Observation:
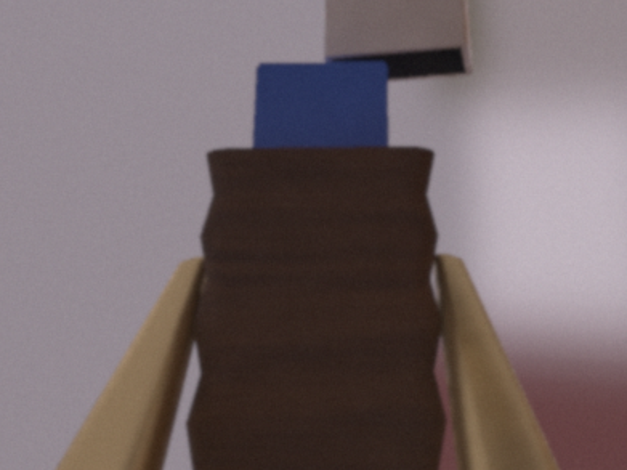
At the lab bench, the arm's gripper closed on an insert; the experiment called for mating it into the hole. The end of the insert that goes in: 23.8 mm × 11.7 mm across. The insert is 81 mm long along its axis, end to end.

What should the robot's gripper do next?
Roll the insert 11° counterclockwise, as seen from its back end. Move the insert 14.7 mm right and 4.9 mm farther from the camera. Then guide it straight in.
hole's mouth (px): (400, 66)
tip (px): (323, 74)
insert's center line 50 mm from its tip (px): (319, 355)
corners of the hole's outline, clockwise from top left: (330, 58), (461, 46), (466, 73), (345, 83)
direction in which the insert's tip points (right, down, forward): [-0.01, -0.92, 0.39]
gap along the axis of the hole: 3.6 mm
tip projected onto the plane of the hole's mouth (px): (323, 56)
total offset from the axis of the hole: 15.5 mm
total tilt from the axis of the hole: 0°
